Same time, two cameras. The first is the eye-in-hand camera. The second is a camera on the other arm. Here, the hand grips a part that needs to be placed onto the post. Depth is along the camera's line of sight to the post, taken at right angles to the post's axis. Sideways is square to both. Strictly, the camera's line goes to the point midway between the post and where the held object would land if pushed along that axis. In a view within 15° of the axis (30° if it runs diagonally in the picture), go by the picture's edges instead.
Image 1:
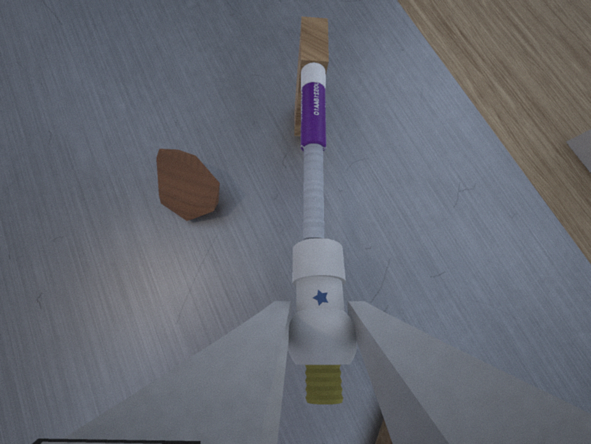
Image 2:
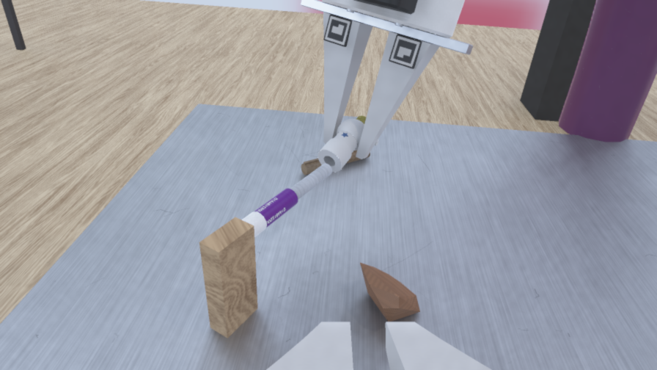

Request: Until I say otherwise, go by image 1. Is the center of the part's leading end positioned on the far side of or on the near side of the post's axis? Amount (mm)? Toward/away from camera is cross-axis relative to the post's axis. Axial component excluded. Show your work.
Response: Image 1: leading end at (317,248), post at (313,239)
Image 2: leading end at (329,161), post at (326,169)
Let g be the gap along the axis, d the offset away from image 1's camera, and s the offset to the right in image 1
s ≈ 1.5 mm
In image 1 it looks 3.6 mm out along the axis: 0.98 g + 0.18 d = 3.6
In image 2 it looks 4.7 mm out along the axis: 0.67 g - 0.62 d - 0.41 s = 4.7
Solving: g = 4.4 mm, d = -3.8 mm
=> 3.8 mm to the near side
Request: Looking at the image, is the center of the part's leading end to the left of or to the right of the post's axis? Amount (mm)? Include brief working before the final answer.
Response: Leading end at (317,248), post at (313,239)
Gap along the axis ≈ 4.4 mm
Pushed straight on, it lands at (317,237)
Its miss has a component of 3.6 px right
Scale that way ≈ 2.49 px/mm
Offset = 3.6 / 2.49 = 1.4 mm
=> 1.4 mm right
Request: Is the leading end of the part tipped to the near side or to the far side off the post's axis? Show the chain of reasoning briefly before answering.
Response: If it were straight, the part would be seen about 82° from end-on
It's seen about 67° from end-on
Its tail end leans 82 - 67 = 15° to the near side, so its leading end points to the far side
=> Far side
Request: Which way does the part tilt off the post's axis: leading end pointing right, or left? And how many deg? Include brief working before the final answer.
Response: Leading end at (317,248)
30 mm back along its center line: (321,332)
If it were straight, that would be at (317,331)
The difference has a component of 3.1 px right
At about 2.89 px/mm, that's 3.1 / 2.89 = 1.1 mm
Its tail end leans asin(1.1 / 30) = 2° that way, so its leading end points left
=> 2° left
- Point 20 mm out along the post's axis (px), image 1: (313,289)
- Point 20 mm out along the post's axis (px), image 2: (341,158)
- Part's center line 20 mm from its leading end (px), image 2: (344,144)
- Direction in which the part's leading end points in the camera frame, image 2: [-0.52, 0.63, -0.58]
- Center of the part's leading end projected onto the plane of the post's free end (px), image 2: (326,163)
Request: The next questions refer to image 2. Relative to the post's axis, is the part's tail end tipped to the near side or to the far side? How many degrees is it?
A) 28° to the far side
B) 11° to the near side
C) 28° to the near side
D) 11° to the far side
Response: B
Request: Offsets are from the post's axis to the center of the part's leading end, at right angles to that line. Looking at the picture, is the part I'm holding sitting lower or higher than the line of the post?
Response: higher
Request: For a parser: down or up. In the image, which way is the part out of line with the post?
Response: up
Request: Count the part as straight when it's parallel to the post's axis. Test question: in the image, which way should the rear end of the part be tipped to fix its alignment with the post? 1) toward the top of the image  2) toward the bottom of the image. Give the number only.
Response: 2
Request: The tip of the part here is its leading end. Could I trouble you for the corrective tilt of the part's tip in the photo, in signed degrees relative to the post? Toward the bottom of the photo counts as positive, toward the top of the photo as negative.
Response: -10°
